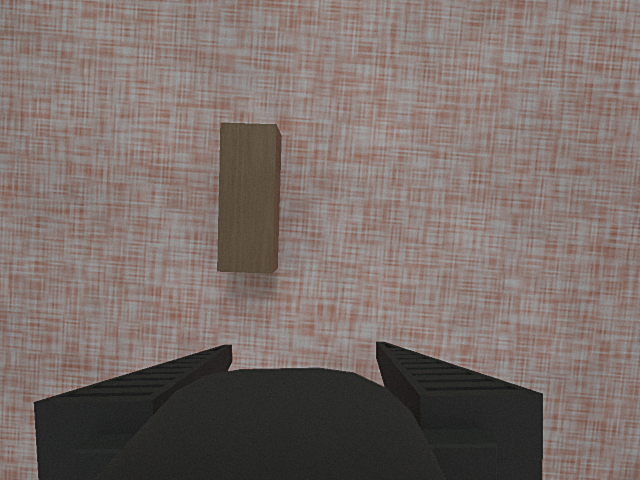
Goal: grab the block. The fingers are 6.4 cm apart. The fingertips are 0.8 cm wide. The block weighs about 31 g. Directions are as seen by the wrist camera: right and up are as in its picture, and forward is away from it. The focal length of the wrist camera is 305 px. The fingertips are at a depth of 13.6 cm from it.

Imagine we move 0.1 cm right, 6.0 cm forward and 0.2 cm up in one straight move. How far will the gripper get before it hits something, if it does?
About 5.4 cm

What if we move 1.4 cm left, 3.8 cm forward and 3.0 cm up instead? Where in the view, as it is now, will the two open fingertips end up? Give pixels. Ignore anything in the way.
(226, 276) and (338, 273)

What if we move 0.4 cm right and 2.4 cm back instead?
(223, 377) and (398, 374)

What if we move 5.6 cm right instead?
(358, 352) and (503, 350)

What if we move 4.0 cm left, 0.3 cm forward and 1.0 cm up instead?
(145, 328) and (286, 325)
